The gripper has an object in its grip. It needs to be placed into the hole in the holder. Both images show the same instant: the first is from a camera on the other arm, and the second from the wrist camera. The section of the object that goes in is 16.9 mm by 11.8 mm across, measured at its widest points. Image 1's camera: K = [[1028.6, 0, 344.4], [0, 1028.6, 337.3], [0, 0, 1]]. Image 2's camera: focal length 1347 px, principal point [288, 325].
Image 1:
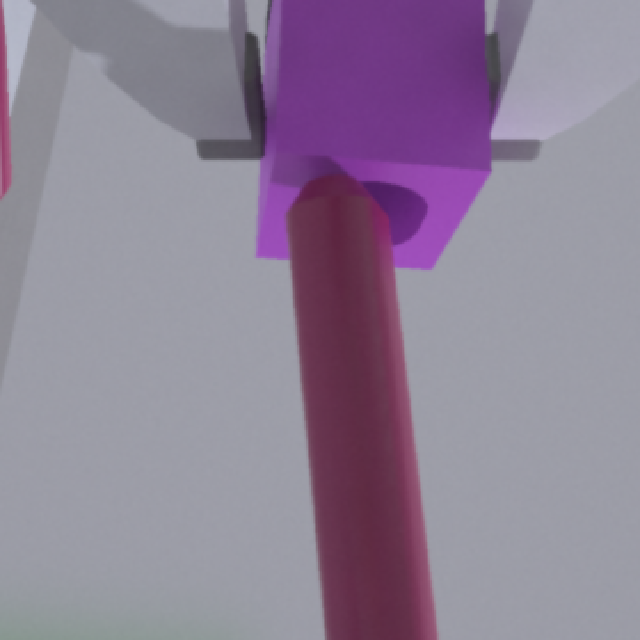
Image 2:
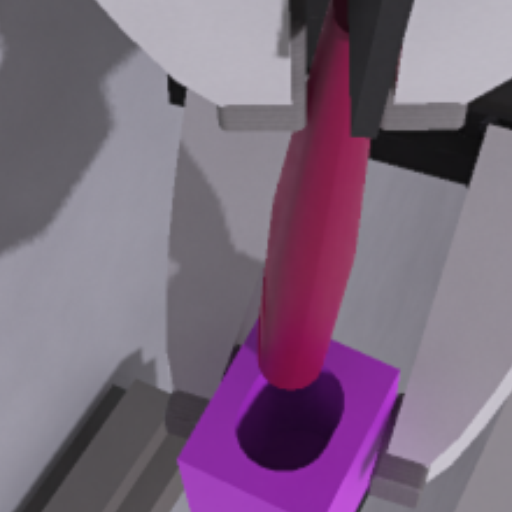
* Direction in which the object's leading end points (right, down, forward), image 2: [-0.06, 0.31, 0.95]
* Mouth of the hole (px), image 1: [362, 218]
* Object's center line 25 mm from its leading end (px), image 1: [355, 377]
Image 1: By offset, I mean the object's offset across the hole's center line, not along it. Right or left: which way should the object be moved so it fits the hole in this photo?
right
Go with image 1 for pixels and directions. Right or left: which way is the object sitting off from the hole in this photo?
left
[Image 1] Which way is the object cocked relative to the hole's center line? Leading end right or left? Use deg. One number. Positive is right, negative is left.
-6.6
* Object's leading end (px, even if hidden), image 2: [288, 350]
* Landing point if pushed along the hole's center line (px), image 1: [335, 180]
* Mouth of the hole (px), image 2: [290, 413]
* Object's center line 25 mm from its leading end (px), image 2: [298, 304]
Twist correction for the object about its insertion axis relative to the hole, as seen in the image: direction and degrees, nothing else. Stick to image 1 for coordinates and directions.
clockwise 27.0°
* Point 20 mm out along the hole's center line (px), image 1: [361, 353]
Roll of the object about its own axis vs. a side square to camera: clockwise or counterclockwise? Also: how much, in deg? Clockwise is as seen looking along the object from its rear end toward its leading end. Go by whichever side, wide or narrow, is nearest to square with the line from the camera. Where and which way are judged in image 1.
16.0° counterclockwise
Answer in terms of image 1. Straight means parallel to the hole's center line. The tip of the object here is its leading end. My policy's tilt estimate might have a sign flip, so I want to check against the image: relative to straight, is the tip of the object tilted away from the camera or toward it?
The tip is tilted toward the camera.
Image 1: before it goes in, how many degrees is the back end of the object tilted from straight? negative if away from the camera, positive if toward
-6.3°
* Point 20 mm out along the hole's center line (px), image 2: [288, 366]
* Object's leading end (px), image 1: [334, 189]
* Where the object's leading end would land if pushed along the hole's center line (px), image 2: [289, 353]
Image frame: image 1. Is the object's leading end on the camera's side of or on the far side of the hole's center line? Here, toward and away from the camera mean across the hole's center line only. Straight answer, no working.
Camera's side
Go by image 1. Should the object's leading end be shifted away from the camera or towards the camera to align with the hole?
Away
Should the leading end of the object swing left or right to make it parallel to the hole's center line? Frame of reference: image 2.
Right
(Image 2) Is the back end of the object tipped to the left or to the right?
right
